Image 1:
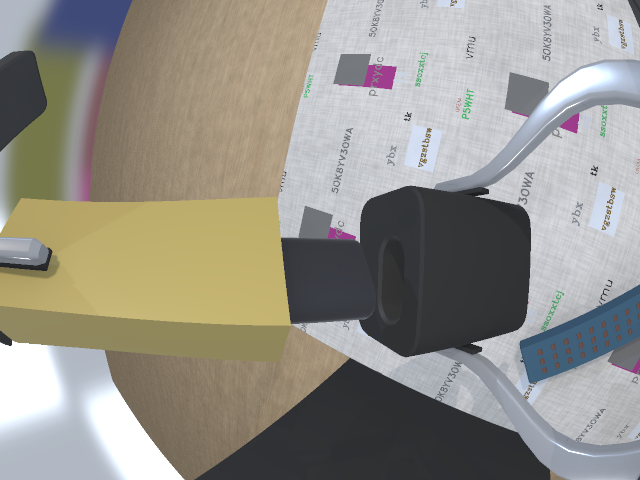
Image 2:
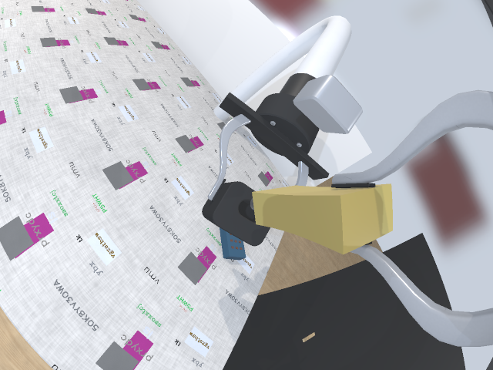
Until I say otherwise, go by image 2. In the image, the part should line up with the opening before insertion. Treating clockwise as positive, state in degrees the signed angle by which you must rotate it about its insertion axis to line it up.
+40.0°
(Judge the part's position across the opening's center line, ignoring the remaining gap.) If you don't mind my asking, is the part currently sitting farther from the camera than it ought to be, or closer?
farther
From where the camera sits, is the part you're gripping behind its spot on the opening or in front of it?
Behind
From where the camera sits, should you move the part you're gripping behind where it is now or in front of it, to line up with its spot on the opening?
In front
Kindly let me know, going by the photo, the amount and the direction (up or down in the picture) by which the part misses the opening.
Up, 9 mm
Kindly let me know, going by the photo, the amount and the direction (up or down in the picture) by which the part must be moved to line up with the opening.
Down, 9 mm
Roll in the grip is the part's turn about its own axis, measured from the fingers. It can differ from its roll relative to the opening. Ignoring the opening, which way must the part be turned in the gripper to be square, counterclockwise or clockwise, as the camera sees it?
It must be turned clockwise in the gripper.
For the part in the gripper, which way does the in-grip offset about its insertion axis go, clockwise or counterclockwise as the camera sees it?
counterclockwise
